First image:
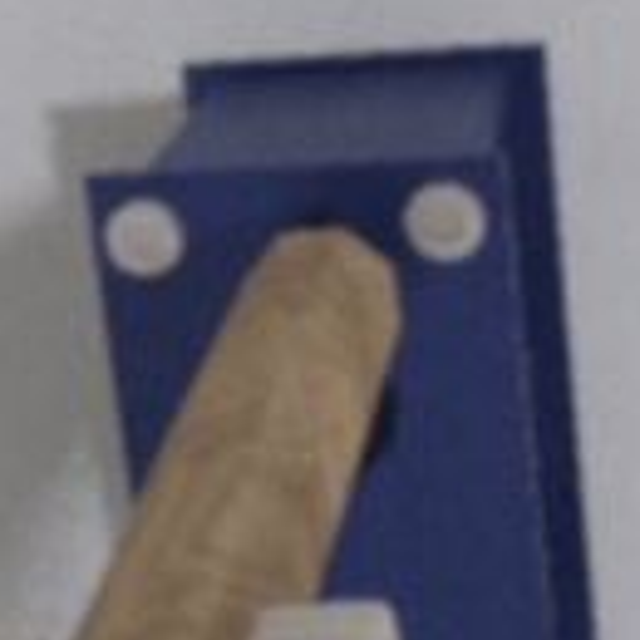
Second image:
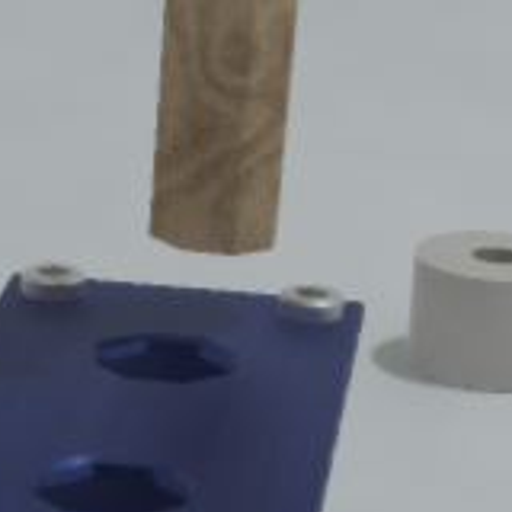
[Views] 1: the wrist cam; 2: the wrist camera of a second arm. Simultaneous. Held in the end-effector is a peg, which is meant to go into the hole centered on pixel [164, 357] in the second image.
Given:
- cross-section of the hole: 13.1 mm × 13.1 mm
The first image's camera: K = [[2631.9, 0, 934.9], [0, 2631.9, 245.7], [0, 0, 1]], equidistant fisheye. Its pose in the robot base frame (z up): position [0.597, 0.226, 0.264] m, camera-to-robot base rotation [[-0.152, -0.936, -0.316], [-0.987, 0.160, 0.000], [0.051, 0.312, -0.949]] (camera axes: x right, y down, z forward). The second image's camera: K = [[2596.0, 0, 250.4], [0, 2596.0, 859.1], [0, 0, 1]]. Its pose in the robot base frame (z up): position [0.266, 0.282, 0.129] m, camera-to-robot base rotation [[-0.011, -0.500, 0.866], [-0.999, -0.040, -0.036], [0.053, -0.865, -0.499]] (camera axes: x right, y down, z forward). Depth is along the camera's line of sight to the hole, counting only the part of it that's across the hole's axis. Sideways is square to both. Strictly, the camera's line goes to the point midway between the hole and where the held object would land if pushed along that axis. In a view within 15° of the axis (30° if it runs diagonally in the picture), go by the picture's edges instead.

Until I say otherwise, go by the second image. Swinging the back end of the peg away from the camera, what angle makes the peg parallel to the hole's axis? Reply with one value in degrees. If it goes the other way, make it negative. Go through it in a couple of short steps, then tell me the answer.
Tip at (213, 235)
10 mm back along its center line: (221, 138)
If it were straight, that would be at (217, 137)
The difference has a component of 0.1 px toward the camera
At about 2.57 px/mm, that's 0.1 / 2.57 = 0.0 mm
Its back end leans asin(0.0 / 10) = 0° that way
Answer: 0
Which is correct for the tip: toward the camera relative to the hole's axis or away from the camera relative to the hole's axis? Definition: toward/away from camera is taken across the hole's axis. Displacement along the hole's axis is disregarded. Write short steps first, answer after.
The second image: tip at (213, 235), hole at (164, 357)
The first image: tip at (322, 301), hole at (324, 414)
Let g be the gap along the axis, d the offset away from the second image's camera, and s the offset to the right in the second image
s ≈ 4.4 mm
In the second image it looks 12.5 mm out along the axis: 0.94 g + 0.33 d = 12.5
In the first image it looks -8.8 mm out along the axis: 0.41 g - 0.75 d - 0.53 s = -8.8
Solving: g = 8.6 mm, d = 13.3 mm
Answer: away
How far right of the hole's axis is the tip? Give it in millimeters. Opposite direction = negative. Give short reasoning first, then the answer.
Tip at (213, 235), hole at (164, 357)
Gap along the axis ≈ 8.7 mm
Pushed straight in, it lands at (209, 316)
Its miss has a component of 43.3 px right
Scale that way ≈ 9.77 px/mm
Offset = 43.3 / 9.77 = 4.4 mm
Answer: 4.4
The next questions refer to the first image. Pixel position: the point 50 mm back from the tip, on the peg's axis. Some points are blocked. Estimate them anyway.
(227, 541)
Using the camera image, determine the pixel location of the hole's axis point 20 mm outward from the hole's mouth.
(286, 502)
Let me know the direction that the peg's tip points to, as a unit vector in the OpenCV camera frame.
[-0.08, -0.31, 0.95]
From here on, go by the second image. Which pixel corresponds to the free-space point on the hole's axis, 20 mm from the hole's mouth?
(171, 157)
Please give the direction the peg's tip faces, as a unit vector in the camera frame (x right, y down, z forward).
[-0.09, 0.86, 0.50]
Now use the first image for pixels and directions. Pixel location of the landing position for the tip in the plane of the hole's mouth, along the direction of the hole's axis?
(339, 269)
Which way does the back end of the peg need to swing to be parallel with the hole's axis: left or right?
left
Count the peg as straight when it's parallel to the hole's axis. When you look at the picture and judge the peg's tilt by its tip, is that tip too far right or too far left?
The tip is too far left.
